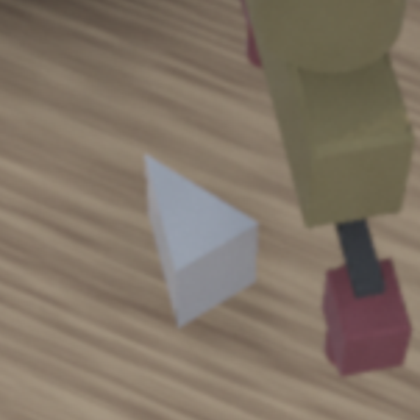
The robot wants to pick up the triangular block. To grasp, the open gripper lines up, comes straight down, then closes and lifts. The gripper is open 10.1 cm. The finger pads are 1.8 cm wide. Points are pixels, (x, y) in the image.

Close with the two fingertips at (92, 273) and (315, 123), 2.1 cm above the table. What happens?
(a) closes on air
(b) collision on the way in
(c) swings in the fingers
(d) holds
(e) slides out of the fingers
d
